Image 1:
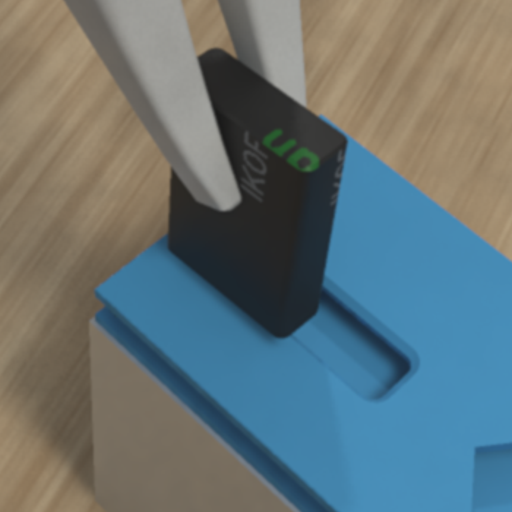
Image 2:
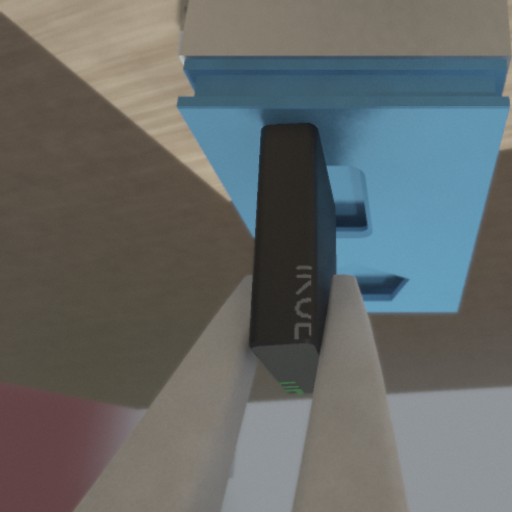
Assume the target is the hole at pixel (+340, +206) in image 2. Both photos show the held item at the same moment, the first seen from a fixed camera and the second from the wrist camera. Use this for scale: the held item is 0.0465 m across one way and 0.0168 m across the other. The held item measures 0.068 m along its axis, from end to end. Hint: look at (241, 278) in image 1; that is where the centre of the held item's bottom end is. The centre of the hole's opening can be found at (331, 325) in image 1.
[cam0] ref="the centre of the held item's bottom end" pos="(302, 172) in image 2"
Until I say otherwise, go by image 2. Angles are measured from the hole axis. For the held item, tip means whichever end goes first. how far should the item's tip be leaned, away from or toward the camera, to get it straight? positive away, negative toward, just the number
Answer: -5°

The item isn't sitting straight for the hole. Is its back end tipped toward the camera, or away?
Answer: Toward

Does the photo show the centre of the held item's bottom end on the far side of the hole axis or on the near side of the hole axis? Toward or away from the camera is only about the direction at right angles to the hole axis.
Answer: Near side

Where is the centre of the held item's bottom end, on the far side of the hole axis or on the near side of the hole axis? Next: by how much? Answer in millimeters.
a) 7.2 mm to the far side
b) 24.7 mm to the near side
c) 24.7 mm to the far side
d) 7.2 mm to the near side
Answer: b

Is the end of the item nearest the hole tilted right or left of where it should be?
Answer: left
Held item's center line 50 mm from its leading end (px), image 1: (254, 156)
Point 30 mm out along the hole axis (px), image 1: (345, 265)
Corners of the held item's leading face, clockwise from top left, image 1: (166, 247), (203, 220), (318, 310), (281, 341)
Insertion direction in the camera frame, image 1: [-0.06, 0.59, 0.80]
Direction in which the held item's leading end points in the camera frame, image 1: [-0.05, 0.67, 0.74]
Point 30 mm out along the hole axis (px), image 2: (336, 279)
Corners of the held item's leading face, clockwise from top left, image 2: (262, 124), (314, 122), (334, 210), (293, 212)
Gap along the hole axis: 3.2 mm
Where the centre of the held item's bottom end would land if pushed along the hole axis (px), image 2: (303, 164)
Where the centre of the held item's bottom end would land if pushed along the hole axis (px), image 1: (240, 284)
